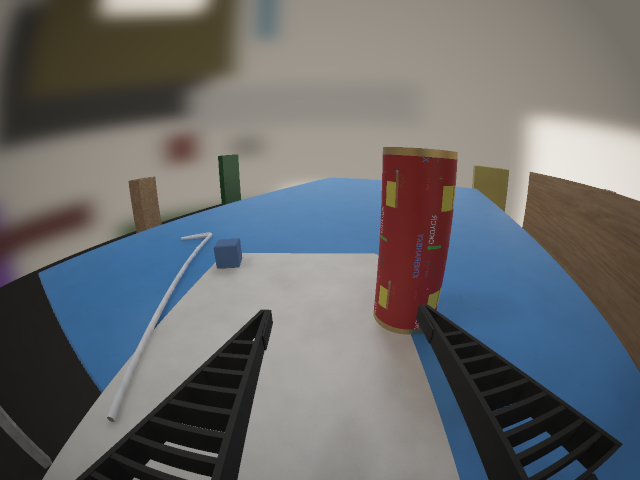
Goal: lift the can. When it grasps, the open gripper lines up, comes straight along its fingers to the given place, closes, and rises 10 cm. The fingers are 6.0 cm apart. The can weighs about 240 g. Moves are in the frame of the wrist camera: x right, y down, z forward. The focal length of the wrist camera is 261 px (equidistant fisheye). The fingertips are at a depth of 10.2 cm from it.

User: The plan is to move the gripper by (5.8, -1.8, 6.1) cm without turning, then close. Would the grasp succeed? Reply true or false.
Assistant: false
